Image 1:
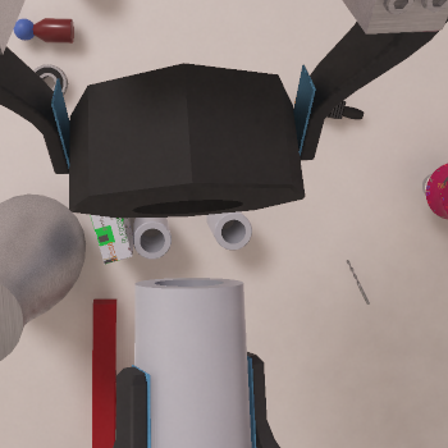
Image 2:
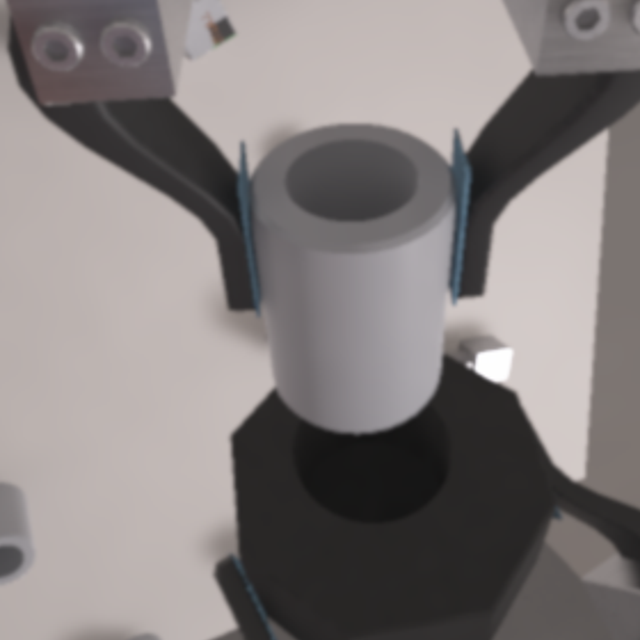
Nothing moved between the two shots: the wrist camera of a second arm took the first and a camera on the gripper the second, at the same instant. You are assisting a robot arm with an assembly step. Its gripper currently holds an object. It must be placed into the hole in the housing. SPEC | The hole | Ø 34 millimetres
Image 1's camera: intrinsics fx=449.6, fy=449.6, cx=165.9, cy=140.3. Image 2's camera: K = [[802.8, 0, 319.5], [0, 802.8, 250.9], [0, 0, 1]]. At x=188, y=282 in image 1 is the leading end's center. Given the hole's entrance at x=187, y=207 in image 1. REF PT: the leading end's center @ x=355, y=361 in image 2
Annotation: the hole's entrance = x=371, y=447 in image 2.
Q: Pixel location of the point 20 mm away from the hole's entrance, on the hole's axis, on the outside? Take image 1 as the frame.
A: x=192, y=275
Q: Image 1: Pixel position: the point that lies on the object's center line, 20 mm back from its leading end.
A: x=190, y=352
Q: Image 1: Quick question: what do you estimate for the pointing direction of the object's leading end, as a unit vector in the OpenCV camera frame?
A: [-0.01, -0.98, 0.21]
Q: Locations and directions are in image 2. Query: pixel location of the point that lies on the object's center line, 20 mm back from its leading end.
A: x=354, y=291
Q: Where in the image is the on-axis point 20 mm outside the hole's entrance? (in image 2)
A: x=371, y=395
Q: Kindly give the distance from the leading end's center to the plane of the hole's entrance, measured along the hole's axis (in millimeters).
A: 22 mm
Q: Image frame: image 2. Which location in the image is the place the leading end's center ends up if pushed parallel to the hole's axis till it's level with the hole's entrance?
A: x=357, y=420
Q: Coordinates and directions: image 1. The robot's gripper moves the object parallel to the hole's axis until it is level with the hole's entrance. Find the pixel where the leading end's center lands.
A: x=184, y=210
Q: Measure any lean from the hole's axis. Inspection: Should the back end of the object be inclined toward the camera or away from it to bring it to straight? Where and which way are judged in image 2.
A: The back end should be inclined 4° toward the camera.
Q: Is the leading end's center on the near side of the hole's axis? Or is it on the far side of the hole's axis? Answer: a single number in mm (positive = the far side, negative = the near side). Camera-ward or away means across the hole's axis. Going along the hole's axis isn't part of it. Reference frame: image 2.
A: 7
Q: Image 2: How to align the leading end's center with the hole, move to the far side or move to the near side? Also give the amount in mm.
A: near side, 7 mm
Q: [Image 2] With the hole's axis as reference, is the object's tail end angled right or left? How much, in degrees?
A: 0°
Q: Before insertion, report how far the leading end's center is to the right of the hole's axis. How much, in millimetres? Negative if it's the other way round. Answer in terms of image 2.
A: -3
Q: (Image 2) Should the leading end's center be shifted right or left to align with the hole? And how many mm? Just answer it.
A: right, 3 mm
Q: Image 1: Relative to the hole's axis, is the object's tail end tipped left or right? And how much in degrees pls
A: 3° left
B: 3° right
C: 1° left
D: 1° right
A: A
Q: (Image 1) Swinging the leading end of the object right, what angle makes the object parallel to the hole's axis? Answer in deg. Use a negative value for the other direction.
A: -3
